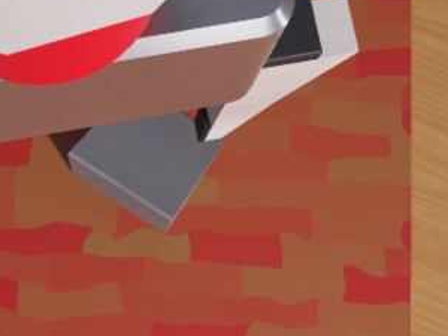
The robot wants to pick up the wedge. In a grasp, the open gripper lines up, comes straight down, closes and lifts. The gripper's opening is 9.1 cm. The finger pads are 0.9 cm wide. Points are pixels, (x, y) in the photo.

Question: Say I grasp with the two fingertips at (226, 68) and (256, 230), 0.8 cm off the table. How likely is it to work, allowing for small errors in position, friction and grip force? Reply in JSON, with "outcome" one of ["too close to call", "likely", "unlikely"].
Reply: {"outcome": "unlikely"}
